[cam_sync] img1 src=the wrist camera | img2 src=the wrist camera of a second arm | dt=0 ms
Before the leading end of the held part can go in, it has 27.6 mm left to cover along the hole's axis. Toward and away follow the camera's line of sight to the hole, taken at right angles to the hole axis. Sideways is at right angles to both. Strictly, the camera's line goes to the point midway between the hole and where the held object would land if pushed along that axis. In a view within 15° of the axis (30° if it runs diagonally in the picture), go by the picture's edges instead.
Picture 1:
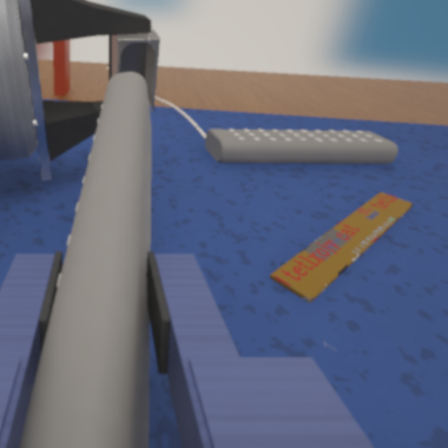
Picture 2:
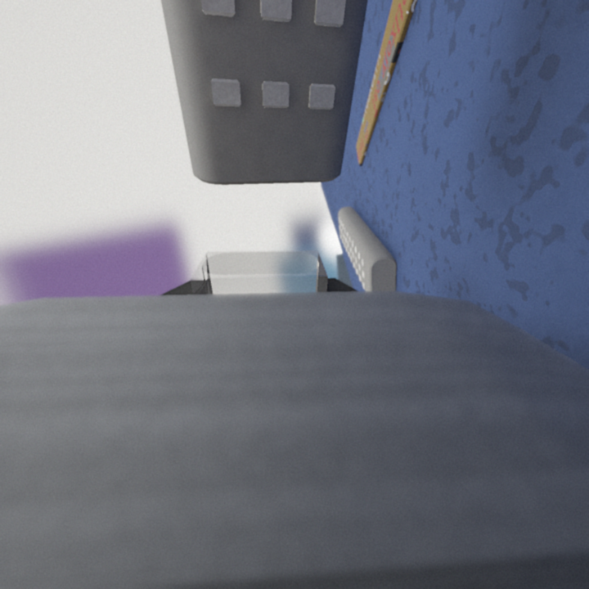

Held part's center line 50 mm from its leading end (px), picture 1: (122, 176)
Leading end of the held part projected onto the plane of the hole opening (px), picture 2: (272, 271)
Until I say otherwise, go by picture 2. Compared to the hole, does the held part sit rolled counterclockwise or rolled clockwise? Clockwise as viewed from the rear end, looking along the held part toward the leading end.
Counterclockwise
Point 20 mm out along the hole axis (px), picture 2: (258, 198)
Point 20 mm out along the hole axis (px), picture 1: (143, 94)
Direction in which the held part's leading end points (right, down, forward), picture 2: [-0.05, 0.76, 0.65]
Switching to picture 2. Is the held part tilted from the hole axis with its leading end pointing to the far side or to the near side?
Far side
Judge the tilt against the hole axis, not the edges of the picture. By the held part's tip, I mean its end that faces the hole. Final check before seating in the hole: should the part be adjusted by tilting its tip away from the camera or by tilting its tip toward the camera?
It should be adjusted by tilting its tip 11° toward the camera.
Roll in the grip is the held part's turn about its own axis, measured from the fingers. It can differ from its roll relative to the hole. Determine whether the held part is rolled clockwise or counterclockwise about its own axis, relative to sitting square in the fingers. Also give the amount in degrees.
Counterclockwise, 10°
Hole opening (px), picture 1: (136, 78)
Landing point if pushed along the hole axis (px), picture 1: (123, 85)
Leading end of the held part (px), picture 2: (269, 173)
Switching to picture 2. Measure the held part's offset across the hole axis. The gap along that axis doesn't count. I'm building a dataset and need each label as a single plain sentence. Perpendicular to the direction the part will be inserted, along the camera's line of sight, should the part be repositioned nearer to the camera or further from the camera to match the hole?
It should be repositioned further from the camera.
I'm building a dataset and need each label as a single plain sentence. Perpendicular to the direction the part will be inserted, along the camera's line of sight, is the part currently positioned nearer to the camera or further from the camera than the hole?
It is positioned nearer to the camera.
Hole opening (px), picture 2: (261, 262)
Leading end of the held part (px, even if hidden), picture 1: (130, 109)
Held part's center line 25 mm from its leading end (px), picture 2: (267, 40)
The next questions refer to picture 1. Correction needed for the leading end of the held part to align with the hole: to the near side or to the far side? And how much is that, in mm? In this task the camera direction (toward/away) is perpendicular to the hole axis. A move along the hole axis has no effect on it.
Near side, 0.8 mm
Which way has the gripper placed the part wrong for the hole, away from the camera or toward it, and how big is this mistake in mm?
Away from the camera, 0.8 mm.
